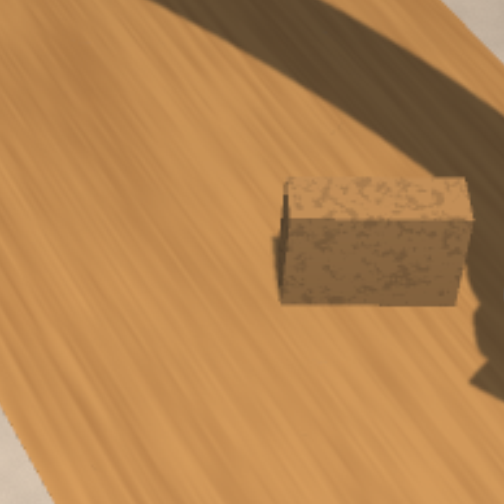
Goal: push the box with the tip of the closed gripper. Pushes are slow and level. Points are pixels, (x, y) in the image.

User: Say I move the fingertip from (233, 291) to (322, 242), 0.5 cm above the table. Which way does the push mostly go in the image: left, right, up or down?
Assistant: right

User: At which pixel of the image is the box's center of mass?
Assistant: (371, 242)

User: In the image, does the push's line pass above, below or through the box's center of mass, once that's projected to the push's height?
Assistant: Above it

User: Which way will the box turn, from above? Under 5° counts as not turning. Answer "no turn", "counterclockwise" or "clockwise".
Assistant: clockwise
